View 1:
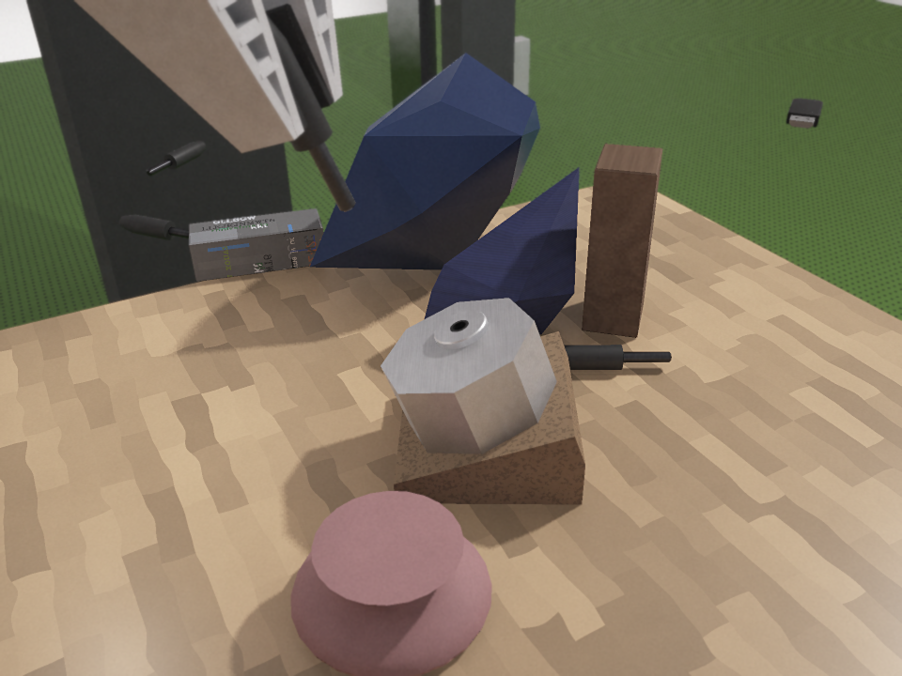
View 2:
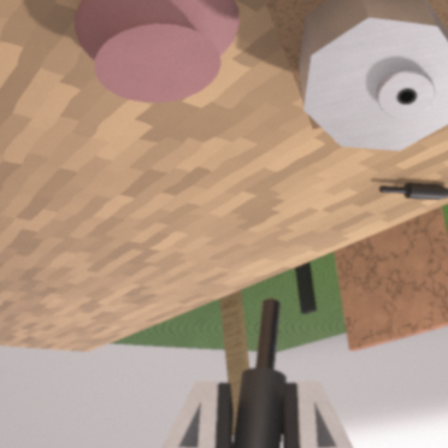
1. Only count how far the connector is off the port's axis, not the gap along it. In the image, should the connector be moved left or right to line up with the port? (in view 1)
Right
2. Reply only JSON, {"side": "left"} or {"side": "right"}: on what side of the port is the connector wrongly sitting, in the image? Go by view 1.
{"side": "left"}
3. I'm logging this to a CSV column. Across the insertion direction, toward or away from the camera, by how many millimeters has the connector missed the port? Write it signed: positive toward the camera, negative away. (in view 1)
38.0
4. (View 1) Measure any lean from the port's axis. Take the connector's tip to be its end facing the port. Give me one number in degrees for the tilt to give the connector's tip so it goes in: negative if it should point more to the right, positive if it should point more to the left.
+2°
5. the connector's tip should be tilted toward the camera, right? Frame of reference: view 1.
yes
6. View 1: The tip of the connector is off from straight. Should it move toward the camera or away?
toward
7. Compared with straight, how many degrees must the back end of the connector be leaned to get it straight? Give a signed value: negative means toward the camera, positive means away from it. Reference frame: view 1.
+5°
